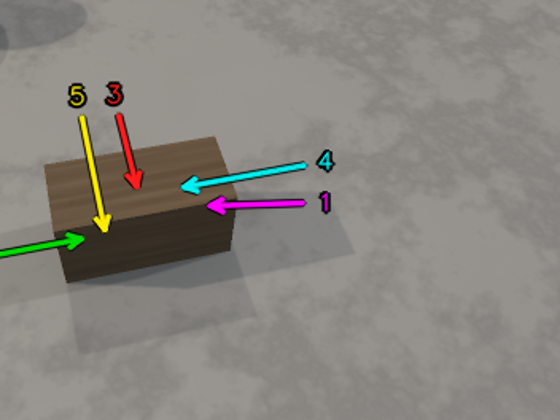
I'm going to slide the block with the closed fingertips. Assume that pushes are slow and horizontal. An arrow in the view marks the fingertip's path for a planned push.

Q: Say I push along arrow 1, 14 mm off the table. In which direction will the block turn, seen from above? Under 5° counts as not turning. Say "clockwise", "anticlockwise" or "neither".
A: neither
